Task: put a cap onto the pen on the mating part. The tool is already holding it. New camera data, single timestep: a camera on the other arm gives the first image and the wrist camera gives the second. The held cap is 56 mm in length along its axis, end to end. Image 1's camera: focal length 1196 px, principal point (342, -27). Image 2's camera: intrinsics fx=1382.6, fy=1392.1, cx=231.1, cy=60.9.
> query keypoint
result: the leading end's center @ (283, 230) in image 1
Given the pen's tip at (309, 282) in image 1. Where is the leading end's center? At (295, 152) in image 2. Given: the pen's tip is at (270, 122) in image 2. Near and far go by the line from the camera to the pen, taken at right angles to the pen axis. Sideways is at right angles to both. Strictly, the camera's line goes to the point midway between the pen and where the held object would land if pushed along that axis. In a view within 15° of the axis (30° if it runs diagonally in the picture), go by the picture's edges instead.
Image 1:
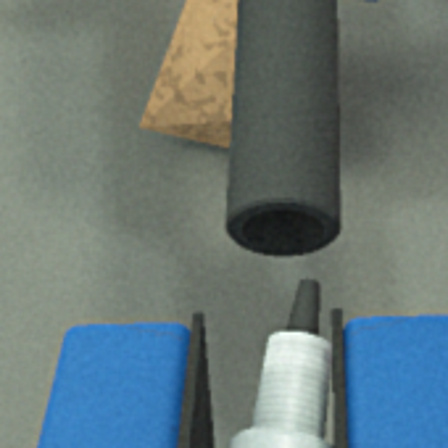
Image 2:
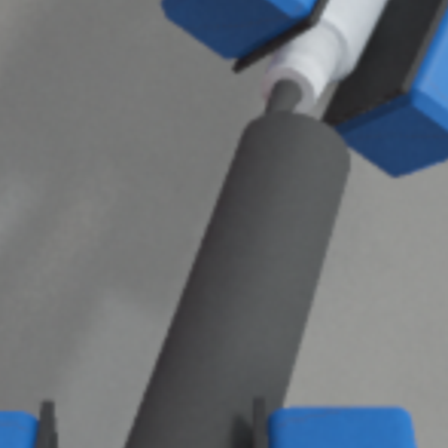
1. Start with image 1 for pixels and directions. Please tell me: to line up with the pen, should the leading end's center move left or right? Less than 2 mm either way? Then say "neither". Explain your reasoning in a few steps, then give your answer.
Leading end at (283, 230), pen at (309, 282)
Gap along the axis ≈ 3.7 mm
Pushed straight on, it lands at (276, 269)
Its miss has a component of 34.7 px left
Scale that way ≈ 11.39 px/mm
Offset = 34.7 / 11.39 = 3.0 mm
=> Right
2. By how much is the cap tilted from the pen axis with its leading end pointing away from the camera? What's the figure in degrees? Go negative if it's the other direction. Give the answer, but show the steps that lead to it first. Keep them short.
Leading end at (283, 230)
20 mm back along its center line: (286, 51)
If it were straight, that would be at (314, 44)
The difference has a component of 9.5 px away from the camera
At about 5.45 px/mm, that's 9.5 / 5.45 = 1.7 mm
Its rear end leans asin(1.7 / 20) = 5° that way, so its leading end points towards the camera
=> -5
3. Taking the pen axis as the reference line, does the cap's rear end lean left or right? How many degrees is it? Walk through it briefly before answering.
Leading end at (283, 230)
20 mm back along its center line: (286, 51)
If it were straight, that would be at (314, 44)
The difference has a component of 26.2 px left
At about 10.05 px/mm, that's 26.2 / 10.05 = 2.6 mm
Its rear end leans asin(2.6 / 20) = 7° that way, so its leading end points right
=> 7° left
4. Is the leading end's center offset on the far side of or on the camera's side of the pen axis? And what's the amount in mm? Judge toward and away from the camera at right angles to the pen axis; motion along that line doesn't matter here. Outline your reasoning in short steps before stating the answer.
Image 1: leading end at (283, 230), pen at (309, 282)
Image 2: leading end at (295, 152), pen at (270, 122)
Let g be the gap along the axis, d the offset away from image 1's camera, and s the offset to the right in image 1
s ≈ -3.1 mm
In image 1 it looks 4.1 mm out along the axis: 0.93 g - 0.38 d - 0.01 s = 4.1
In image 2 it looks 1.2 mm out along the axis: 0.61 g + 0.78 d - 0.12 s = 1.2
Solving: g = 3.6 mm, d = -1.8 mm
=> 1.8 mm to the camera's side
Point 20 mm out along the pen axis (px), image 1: (338, 90)
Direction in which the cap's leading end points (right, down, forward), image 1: [0.01, 0.75, -0.66]
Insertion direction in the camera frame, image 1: [-0.12, 0.79, -0.60]
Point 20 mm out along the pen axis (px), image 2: (197, 254)
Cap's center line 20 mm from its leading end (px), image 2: (239, 321)
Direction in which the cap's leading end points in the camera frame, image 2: [0.26, -0.63, 0.74]
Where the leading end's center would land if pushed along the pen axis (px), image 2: (306, 130)
